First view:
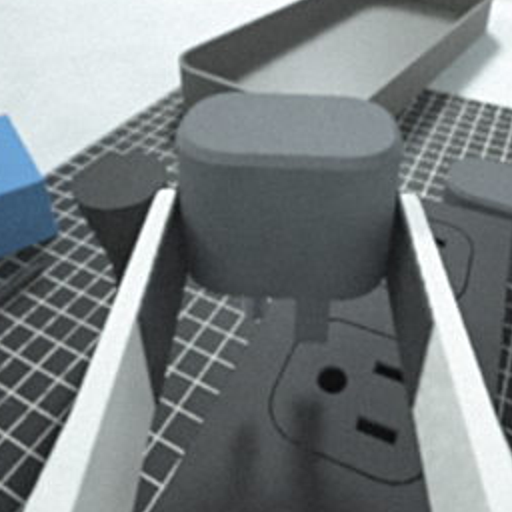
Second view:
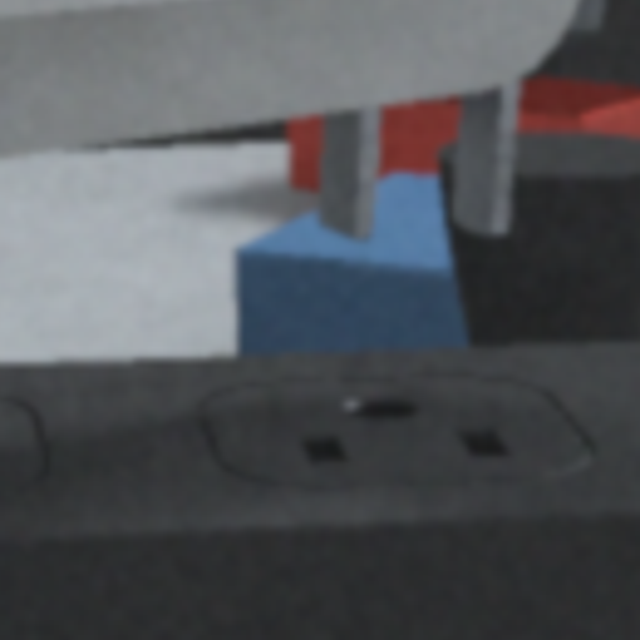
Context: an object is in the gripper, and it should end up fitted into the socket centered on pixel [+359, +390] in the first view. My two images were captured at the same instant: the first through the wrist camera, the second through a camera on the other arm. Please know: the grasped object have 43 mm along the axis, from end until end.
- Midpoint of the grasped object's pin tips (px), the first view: (284, 314)
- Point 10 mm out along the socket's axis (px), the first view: (364, 359)
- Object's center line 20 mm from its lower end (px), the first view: (287, 234)
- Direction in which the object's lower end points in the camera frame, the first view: [-0.03, 0.88, 0.47]
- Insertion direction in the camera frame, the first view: [-0.02, 0.85, 0.53]
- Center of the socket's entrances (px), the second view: (392, 427)
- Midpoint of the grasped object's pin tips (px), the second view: (381, 221)
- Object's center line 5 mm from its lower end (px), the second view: (385, 155)
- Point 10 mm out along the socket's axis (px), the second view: (391, 295)
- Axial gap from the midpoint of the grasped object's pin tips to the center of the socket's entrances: 12.1 mm
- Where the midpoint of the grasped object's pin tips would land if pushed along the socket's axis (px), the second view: (382, 373)
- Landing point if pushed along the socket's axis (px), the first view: (284, 352)
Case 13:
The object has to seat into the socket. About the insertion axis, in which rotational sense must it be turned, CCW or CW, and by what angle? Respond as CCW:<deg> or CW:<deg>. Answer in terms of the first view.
CW:21
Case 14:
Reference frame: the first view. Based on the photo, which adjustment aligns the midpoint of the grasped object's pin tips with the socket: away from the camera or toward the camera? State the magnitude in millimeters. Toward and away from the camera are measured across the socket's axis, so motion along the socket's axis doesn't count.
6.6 mm toward
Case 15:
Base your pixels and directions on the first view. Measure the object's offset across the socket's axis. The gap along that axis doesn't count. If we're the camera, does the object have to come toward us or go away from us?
toward us
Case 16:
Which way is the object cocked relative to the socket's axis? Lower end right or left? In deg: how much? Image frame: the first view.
0 degrees
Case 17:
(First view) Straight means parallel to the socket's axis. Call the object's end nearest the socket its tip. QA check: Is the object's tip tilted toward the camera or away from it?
The tip is tilted 4° toward the camera.
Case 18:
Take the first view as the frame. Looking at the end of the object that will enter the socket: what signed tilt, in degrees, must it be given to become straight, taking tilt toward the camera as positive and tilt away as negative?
-4°
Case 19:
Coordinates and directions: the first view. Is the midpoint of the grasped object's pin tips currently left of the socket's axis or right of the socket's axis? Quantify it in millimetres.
16.0 mm left
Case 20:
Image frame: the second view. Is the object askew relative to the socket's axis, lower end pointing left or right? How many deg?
4 degrees left
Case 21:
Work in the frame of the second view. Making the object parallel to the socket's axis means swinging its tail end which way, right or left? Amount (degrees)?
4 degrees left
